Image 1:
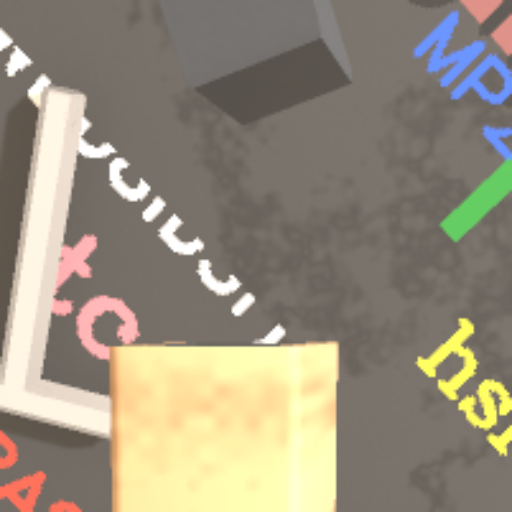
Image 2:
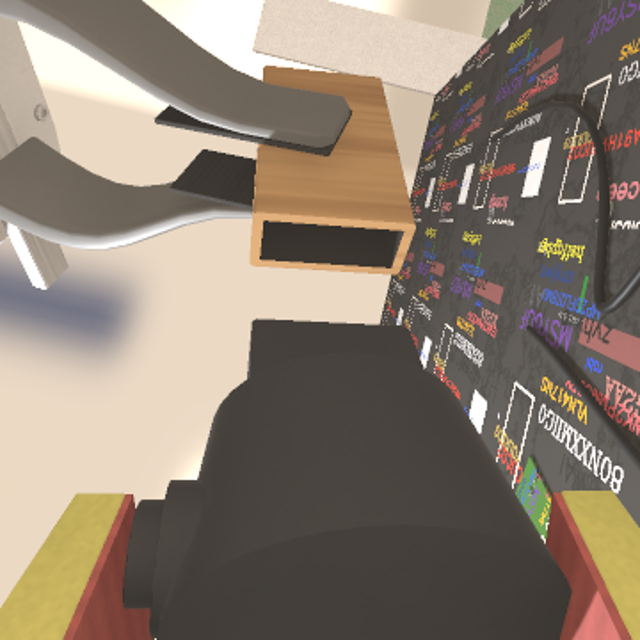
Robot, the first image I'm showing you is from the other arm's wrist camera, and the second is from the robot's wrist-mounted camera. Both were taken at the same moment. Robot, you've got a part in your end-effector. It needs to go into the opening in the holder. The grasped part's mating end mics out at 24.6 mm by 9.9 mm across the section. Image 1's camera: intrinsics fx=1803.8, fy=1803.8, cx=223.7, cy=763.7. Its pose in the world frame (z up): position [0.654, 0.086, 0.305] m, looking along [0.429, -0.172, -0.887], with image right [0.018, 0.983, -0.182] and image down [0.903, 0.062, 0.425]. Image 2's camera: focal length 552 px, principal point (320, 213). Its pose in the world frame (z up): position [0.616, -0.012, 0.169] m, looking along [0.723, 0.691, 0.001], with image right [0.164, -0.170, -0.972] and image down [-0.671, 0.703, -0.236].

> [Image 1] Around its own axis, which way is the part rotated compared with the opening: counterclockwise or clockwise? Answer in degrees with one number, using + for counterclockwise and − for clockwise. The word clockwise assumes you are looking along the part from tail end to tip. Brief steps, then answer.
Across its tip, its midline runs from (219, 108) to (338, 62)
Matched to the opening, that would run from (219, 108) to (338, 62)
So it's rolled about 0°
Answer: 0

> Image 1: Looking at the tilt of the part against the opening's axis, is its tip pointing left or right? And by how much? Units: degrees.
19 degrees right

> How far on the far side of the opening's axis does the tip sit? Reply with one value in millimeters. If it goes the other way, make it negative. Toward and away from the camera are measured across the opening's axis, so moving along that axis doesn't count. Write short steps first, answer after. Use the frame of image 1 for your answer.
Image 1: tip at (278, 85), opening at (232, 344)
Image 2: tip at (327, 346), opening at (330, 245)
Let g be the gap along the axis, d the offset away from image 1's camera, and s the offset to the right in image 1
s ≈ 3.5 mm
In image 1 it looks 18.8 mm out along the axis: 1.0 g + 0.01 d = 18.8
In image 2 it looks -1.8 mm across the axis (right is positive): 1.0 d - 0.07 s = -1.8
Solving: g = 18.8 mm, d = -1.6 mm
Answer: -1.6

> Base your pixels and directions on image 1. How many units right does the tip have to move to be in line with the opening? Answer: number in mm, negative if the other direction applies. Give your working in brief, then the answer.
Tip at (278, 85), opening at (232, 344)
Gap along the axis ≈ 18.8 mm
Pushed straight in, it lands at (277, 344)
Its miss has a component of 44.9 px right
Scale that way ≈ 12.9 px/mm
Offset = 44.9 / 12.9 = 3.5 mm
Answer: -3.5

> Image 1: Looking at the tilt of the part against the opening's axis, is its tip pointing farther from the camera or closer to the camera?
Closer

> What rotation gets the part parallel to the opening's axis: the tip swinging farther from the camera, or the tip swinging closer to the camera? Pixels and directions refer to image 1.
Farther
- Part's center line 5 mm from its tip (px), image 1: (257, 18)
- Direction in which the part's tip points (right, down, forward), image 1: [0.32, 0.93, 0.17]
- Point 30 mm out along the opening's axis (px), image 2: (342, 401)
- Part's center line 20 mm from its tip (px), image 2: (342, 446)
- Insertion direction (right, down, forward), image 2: [-0.04, -0.69, 0.72]
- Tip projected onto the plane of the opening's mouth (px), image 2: (322, 258)

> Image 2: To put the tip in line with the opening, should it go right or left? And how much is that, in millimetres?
1.7 mm right

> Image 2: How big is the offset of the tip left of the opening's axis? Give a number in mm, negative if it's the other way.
1.7

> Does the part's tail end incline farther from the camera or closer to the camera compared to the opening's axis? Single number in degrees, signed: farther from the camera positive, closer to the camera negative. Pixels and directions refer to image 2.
-19
